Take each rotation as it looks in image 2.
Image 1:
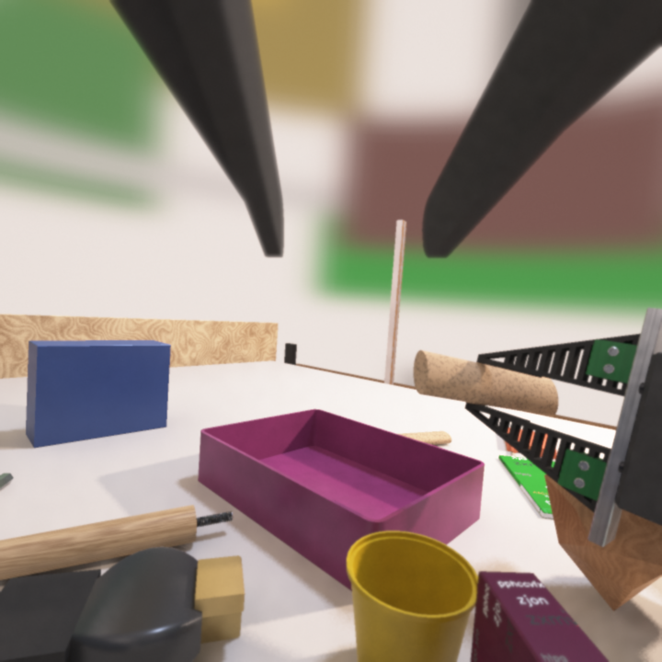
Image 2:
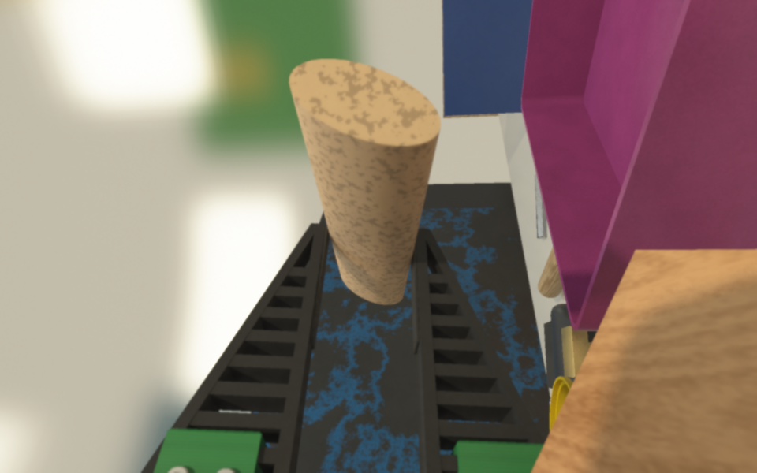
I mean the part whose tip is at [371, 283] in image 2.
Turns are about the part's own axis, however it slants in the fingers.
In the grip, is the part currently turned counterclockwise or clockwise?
Clockwise
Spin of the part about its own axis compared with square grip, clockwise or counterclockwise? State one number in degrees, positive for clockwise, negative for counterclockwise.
25
